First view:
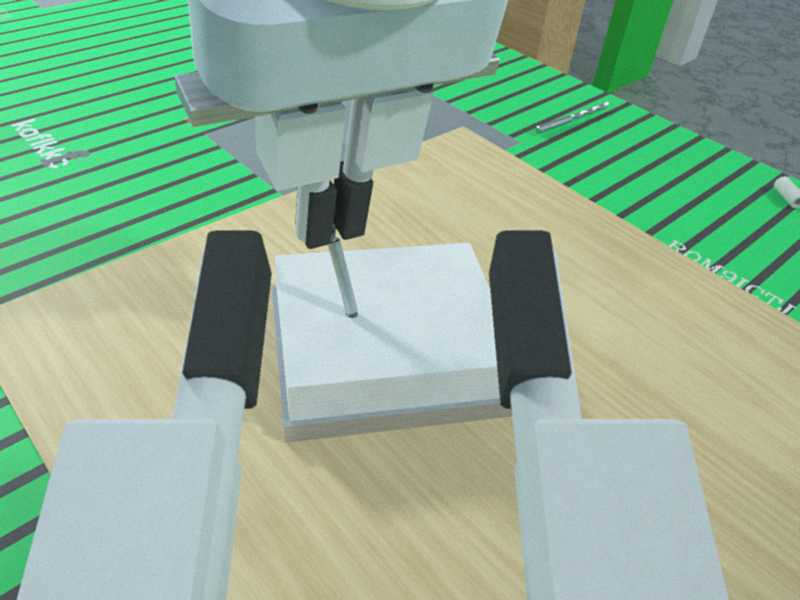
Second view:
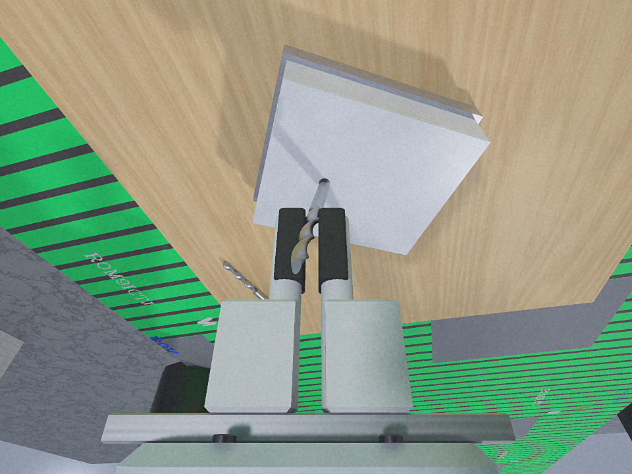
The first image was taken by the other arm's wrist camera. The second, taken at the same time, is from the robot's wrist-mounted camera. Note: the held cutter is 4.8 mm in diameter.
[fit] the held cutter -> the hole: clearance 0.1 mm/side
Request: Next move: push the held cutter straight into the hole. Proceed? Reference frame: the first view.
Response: Not yet. Swing the held cutter's tail end 14.6 degrees to the right and 14.9 degrees nearer to the camera, pivoting on its leading end. Shift the held cutter 0.8 mm further from the camera. Then push it straight in.
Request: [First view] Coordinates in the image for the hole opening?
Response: [351, 313]
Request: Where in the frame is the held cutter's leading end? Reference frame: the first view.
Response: [352, 311]
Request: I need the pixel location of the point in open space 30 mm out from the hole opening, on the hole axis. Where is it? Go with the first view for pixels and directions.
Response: [353, 250]
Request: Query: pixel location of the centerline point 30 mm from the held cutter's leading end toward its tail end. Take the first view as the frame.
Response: [332, 238]
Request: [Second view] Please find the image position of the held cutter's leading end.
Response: [323, 186]
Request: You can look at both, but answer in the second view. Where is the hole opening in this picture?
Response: [324, 183]
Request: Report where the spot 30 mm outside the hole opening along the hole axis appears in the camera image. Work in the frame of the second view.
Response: [325, 232]
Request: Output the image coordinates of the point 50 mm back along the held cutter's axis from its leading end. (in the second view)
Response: [306, 238]
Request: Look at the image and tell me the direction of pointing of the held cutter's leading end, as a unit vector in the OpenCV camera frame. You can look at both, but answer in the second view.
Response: [0.12, -0.45, 0.89]
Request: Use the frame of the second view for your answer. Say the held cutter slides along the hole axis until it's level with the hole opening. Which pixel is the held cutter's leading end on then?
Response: [323, 184]
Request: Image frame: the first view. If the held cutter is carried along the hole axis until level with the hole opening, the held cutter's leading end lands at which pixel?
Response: [352, 315]
